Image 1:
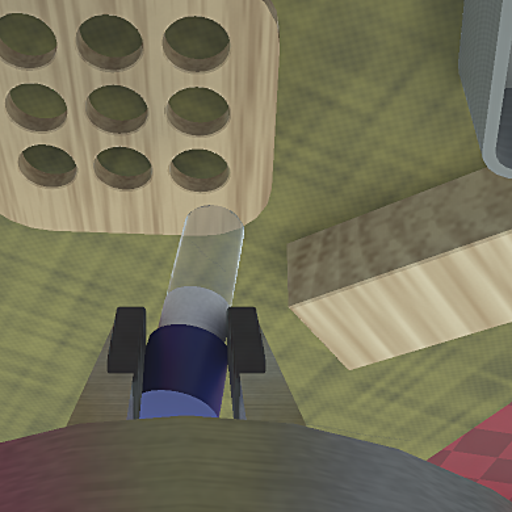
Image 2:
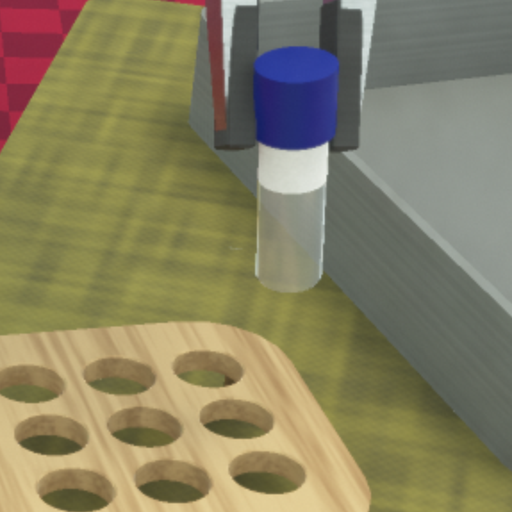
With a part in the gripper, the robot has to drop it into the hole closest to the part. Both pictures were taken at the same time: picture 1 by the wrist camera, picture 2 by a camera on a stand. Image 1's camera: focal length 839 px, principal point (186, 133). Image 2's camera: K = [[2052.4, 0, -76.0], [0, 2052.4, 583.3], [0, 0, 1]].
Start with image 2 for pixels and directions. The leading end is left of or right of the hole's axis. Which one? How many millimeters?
Right, 5.6 mm
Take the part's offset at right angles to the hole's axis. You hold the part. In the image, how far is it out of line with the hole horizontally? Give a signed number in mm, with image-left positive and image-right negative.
-5.6 mm
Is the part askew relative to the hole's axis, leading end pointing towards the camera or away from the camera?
Away
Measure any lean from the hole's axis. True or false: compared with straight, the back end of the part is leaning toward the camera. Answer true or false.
true
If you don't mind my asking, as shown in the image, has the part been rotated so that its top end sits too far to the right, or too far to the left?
Its top end sits 6° too far to the left.
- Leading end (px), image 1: (215, 224)
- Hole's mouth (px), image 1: (197, 113)
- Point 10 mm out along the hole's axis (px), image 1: (194, 144)
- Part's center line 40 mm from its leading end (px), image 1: (175, 412)
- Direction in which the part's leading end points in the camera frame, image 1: [0.18, -0.65, 0.73]
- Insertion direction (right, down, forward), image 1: [0.07, -0.66, 0.75]
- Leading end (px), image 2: (288, 277)
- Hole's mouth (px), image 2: (236, 417)
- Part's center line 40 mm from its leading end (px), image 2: (296, 66)
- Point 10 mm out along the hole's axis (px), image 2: (243, 371)
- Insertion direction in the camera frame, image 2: [-0.03, 0.79, 0.61]
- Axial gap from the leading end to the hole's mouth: 30.3 mm
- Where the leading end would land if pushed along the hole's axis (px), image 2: (266, 420)
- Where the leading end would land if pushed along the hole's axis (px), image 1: (221, 120)
